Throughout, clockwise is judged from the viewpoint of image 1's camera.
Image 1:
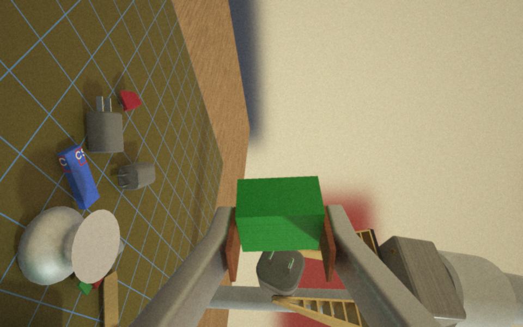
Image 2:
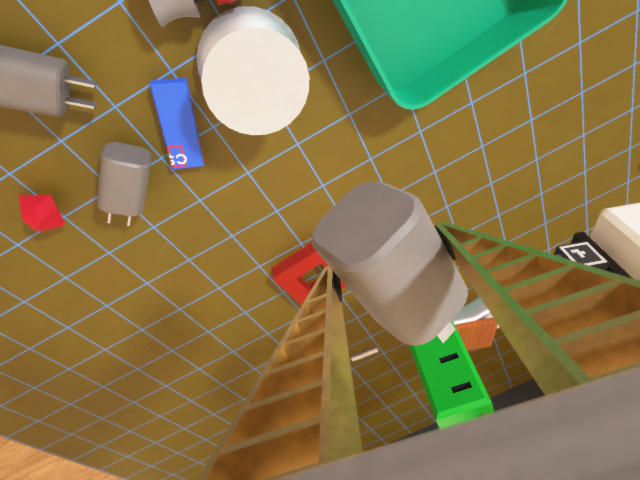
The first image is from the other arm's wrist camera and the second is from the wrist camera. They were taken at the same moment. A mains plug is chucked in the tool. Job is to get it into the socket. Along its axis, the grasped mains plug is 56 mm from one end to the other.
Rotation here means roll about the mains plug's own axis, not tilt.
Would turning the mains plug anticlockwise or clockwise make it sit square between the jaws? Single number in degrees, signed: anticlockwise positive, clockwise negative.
26.8
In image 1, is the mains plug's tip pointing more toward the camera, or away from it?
Toward
